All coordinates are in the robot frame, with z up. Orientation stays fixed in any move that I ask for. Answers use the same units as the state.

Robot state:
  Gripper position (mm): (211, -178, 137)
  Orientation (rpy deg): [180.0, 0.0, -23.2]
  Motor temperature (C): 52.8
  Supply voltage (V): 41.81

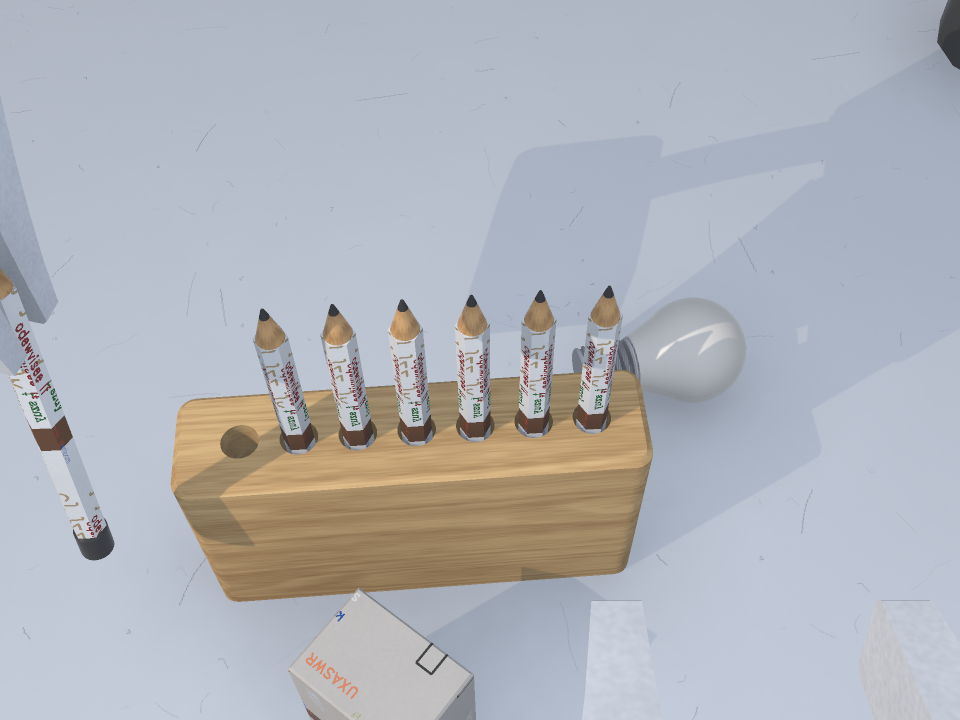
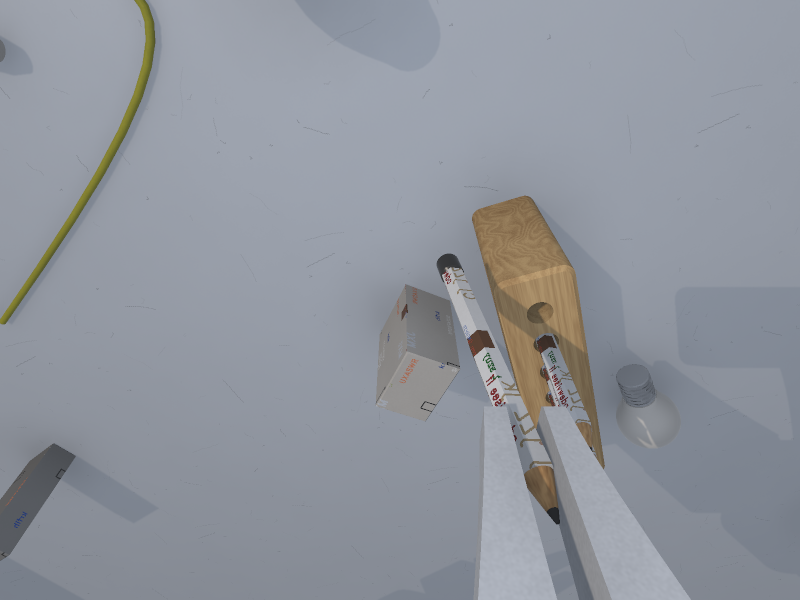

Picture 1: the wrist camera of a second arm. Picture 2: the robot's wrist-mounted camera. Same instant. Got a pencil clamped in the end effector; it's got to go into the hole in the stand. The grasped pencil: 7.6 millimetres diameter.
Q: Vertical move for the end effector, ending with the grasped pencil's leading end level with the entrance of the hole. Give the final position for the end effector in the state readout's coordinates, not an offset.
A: (211, -178, 136)
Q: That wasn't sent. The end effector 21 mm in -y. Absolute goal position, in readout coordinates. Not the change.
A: (211, -199, 137)
